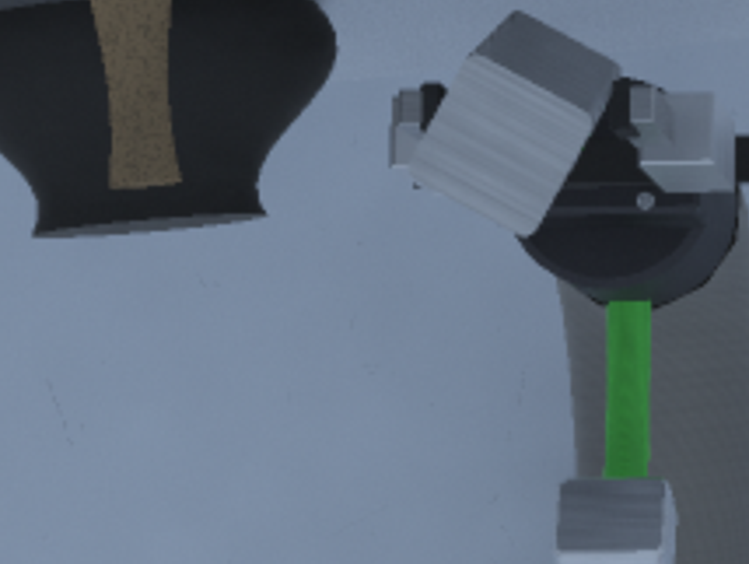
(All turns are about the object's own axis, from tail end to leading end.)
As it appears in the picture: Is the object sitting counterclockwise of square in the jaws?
No
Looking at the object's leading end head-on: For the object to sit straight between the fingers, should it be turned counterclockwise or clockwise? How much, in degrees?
Counterclockwise, 30 degrees
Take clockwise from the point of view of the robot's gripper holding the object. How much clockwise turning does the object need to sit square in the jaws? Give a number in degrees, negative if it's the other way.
30
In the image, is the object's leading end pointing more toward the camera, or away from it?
Toward
